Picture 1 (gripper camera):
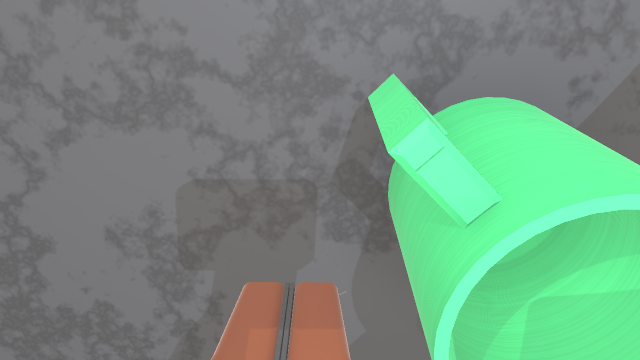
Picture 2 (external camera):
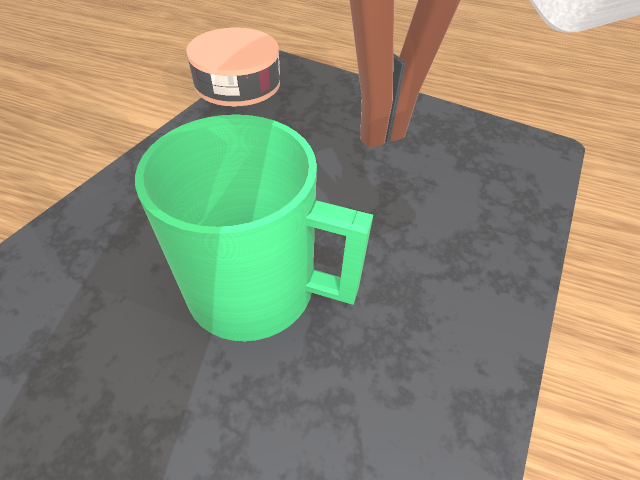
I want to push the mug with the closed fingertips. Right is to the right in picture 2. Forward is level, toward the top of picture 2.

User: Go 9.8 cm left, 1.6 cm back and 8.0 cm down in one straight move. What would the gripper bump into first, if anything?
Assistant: The mug
